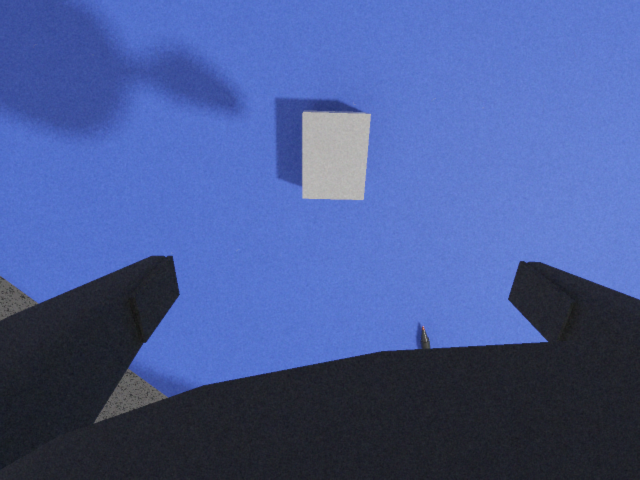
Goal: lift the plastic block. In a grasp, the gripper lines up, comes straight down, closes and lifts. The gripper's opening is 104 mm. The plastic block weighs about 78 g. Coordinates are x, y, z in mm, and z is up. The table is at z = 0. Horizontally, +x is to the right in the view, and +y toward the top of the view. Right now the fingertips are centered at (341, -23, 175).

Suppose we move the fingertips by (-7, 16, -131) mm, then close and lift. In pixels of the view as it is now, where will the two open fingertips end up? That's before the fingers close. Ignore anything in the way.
(242, 154) and (398, 157)

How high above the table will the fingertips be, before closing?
44 mm

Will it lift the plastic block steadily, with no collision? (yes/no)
no

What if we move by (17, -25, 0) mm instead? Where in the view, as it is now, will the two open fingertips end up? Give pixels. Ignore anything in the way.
(239, 338) and (543, 342)

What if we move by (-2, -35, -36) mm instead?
(217, 301) and (445, 304)

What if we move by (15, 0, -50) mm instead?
(255, 219) and (484, 223)

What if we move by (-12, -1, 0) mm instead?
(139, 277) and (473, 282)

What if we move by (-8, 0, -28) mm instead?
(185, 238) and (452, 243)

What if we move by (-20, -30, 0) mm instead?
(135, 351) and (435, 355)

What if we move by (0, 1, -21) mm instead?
(199, 244) and (481, 248)

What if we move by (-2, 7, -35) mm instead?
(203, 216) and (463, 221)
